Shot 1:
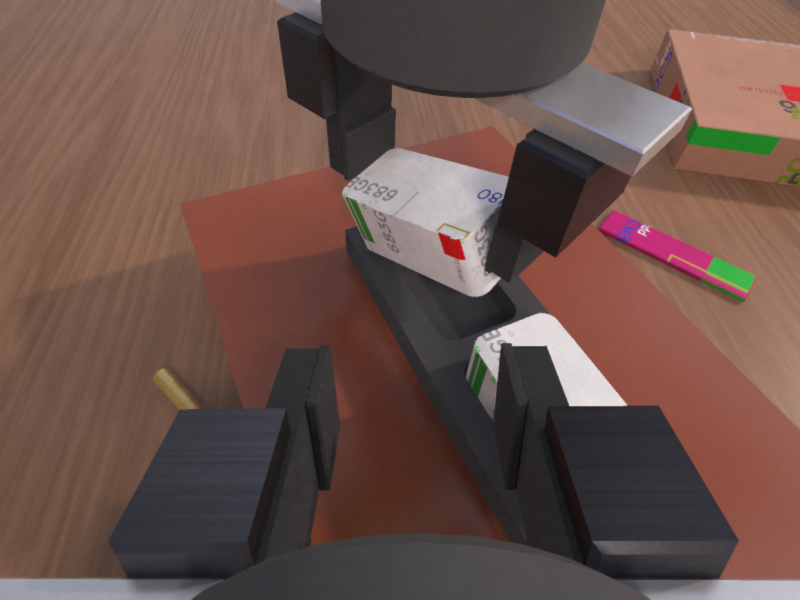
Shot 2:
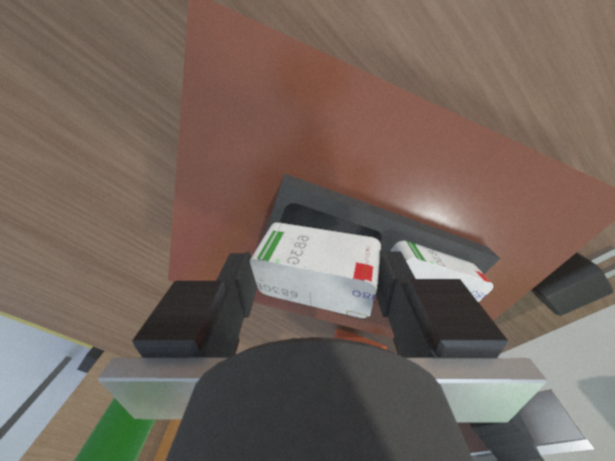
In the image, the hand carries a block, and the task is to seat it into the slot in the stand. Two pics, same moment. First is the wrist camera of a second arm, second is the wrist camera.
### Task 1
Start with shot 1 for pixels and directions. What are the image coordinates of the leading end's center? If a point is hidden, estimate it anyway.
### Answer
x=441, y=244
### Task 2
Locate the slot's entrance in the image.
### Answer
x=443, y=271
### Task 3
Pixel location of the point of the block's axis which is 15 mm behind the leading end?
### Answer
x=430, y=210
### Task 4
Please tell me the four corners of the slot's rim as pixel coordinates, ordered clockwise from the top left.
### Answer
x=374, y=231, x=442, y=211, x=523, y=315, x=445, y=345
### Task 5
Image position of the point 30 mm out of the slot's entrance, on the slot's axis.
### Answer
x=454, y=204
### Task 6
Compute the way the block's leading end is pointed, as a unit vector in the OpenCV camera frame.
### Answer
[0.29, 0.64, 0.71]
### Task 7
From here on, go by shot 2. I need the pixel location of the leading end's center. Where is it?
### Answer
x=322, y=249
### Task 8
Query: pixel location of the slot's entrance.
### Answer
x=327, y=239
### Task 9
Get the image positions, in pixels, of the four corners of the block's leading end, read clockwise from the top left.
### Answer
x=269, y=221, x=382, y=238, x=373, y=277, x=277, y=258
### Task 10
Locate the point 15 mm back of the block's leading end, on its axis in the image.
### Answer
x=315, y=272
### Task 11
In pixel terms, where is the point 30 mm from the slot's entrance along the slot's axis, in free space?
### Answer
x=331, y=277
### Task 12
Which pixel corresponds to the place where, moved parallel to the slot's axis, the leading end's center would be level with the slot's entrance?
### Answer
x=322, y=238
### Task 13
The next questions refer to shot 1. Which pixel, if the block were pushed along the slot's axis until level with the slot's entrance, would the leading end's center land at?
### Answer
x=438, y=265
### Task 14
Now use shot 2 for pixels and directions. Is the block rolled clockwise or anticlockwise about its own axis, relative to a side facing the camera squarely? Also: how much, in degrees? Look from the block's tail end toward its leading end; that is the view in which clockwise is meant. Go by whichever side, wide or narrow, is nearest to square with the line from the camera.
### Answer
anticlockwise, 13°
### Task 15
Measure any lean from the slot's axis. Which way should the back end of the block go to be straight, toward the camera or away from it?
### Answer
Toward the camera, by 10°.
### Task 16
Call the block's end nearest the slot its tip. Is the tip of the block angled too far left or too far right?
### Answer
Too far right
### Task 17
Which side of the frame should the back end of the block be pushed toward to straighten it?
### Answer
Right
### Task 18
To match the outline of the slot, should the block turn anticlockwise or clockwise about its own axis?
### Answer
clockwise
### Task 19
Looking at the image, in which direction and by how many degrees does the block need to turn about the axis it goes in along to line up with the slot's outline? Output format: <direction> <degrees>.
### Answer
clockwise 22
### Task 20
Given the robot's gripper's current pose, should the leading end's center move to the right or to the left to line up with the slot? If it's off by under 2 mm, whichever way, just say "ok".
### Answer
right
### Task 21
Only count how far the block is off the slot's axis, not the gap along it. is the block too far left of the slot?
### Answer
yes
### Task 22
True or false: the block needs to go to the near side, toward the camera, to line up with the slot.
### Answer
False
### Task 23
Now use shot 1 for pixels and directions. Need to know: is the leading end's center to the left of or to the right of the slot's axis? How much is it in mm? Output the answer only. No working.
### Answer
left, 2 mm
